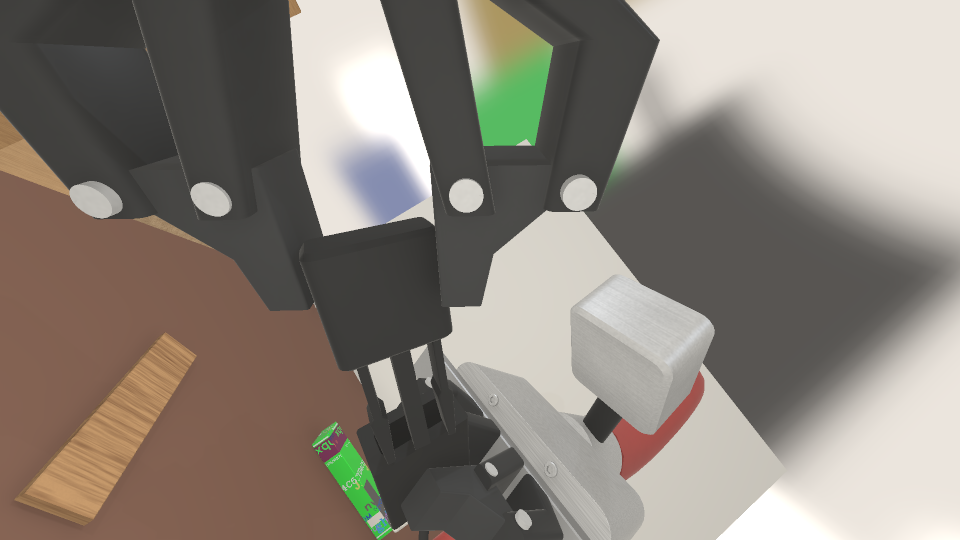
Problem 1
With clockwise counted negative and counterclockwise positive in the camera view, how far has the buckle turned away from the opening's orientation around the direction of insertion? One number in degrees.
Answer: -8°
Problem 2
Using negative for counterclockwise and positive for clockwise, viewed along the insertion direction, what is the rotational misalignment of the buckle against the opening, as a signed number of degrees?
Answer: +8°
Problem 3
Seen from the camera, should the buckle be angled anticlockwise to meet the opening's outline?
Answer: Yes
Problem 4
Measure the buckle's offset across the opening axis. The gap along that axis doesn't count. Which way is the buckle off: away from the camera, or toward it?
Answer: toward
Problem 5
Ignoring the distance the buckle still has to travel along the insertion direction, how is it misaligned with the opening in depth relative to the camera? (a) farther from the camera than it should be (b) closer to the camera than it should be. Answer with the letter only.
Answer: b
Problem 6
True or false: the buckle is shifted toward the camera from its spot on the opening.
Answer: True
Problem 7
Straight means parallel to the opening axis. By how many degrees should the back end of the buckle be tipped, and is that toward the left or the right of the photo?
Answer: 2°, toward the right.
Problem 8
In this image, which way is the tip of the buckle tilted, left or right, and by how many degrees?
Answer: Right, 2 degrees
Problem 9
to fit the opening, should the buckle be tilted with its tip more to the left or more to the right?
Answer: left
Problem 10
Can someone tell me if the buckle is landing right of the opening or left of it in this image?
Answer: It's landing right of it.
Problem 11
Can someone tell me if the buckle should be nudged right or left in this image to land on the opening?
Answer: It should be nudged left.
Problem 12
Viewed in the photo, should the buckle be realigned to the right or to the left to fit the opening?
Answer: Left
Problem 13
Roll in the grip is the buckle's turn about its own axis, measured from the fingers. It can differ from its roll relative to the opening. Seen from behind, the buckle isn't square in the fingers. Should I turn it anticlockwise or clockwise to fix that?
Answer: clockwise
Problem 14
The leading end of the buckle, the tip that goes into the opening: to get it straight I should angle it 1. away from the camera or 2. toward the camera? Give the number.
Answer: 1
